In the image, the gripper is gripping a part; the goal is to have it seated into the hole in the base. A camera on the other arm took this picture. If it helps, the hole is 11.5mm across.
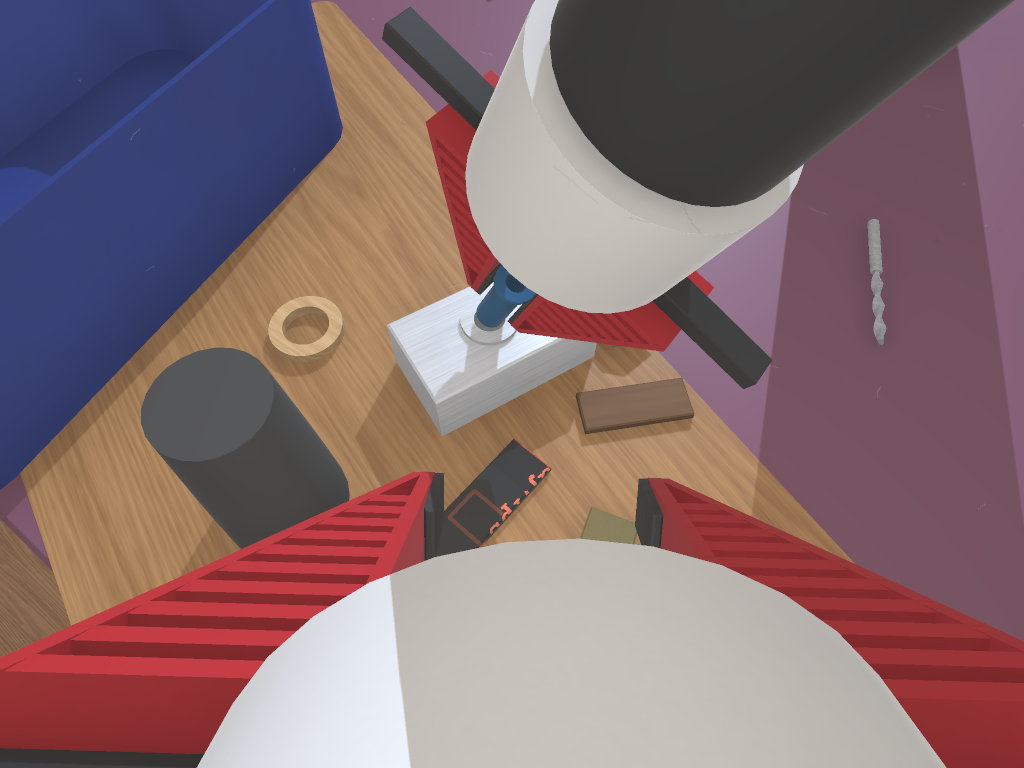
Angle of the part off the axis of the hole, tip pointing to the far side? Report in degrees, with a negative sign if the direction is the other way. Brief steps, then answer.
Tip at (490, 313)
20 mm back along its center line: (507, 292)
If it were straight, that would be at (489, 278)
The difference has a component of 12.2 px to the near side
At about 2.39 px/mm, that's 12.2 / 2.39 = 5.1 mm
Its tail end leans asin(5.1 / 20) = 15° that way, so its tip points to the far side
=> +15

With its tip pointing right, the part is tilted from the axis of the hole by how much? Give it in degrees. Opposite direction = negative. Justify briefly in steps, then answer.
Tip at (490, 313)
20 mm back along its center line: (507, 292)
If it were straight, that would be at (489, 278)
The difference has a component of 17.7 px right
At about 3.01 px/mm, that's 17.7 / 3.01 = 5.9 mm
Its tail end leans asin(5.9 / 20) = 17° that way, so its tip points left
=> -17

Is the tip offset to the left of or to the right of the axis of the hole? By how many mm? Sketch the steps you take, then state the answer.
Tip at (490, 313), hole at (489, 318)
Gap along the axis ≈ 2.2 mm
Pushed straight in, it lands at (490, 317)
Its miss has a component of 0.9 px right
Scale that way ≈ 2.77 px/mm
Offset = 0.9 / 2.77 = 0.3 mm
=> 0.3 mm right

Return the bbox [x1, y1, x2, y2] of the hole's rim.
[473, 305, 505, 331]

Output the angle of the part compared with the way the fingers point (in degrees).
0

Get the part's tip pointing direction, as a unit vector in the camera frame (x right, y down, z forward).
[-0.31, 0.25, 0.92]

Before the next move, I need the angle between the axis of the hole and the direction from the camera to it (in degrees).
36

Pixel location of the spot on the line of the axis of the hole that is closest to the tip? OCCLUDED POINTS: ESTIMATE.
(489, 314)
